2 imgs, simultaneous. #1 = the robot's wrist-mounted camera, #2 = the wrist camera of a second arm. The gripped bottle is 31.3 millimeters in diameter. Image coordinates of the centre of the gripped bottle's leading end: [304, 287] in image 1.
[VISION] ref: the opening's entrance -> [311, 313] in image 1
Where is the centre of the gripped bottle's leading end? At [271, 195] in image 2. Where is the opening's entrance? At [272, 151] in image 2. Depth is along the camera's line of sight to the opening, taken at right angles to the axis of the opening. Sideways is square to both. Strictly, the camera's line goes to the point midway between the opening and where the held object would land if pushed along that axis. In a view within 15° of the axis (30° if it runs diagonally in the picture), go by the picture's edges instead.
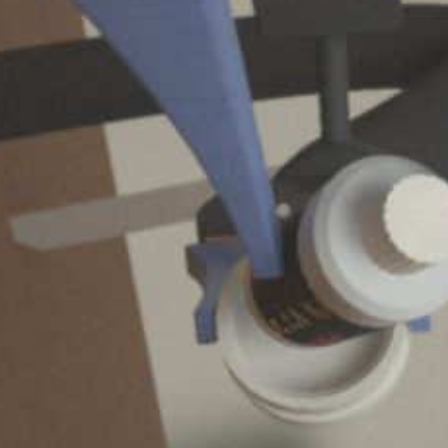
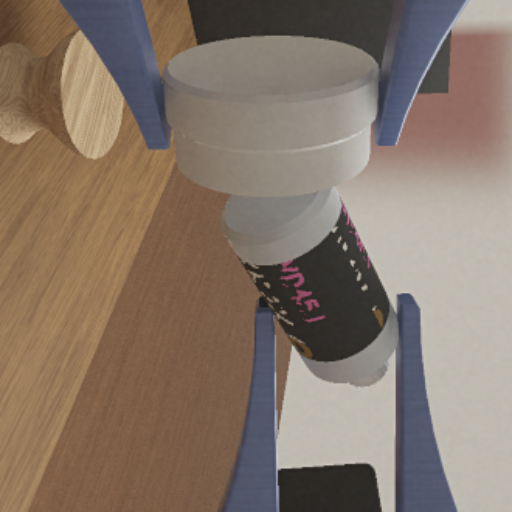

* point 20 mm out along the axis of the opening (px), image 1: [302, 290]
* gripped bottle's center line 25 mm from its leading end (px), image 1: [336, 269]
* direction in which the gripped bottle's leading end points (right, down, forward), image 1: [-0.39, 0.20, 0.90]
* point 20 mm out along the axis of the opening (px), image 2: [274, 219]
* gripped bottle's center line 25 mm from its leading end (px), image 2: [308, 261]
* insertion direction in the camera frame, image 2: [-0.01, -0.92, -0.39]
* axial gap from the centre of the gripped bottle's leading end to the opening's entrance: 0.0107 m
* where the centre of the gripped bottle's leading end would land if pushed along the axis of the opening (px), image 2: [270, 157]
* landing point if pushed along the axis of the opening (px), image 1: [308, 300]

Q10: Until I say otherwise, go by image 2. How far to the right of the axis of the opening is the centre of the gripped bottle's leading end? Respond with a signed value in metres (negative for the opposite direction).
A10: -0.0006

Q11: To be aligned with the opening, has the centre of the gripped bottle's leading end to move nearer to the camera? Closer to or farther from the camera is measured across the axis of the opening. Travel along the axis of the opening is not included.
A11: no

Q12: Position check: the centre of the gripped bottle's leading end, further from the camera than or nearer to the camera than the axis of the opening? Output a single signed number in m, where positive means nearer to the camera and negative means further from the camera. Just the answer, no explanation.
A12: 0.0037

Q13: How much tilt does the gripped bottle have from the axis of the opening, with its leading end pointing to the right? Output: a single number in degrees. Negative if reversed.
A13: -23

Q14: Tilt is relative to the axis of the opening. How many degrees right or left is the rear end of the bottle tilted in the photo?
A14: 23° right.

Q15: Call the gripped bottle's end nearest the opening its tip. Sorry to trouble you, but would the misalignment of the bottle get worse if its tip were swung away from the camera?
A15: No

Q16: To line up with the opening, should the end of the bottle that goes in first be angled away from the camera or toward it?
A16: away
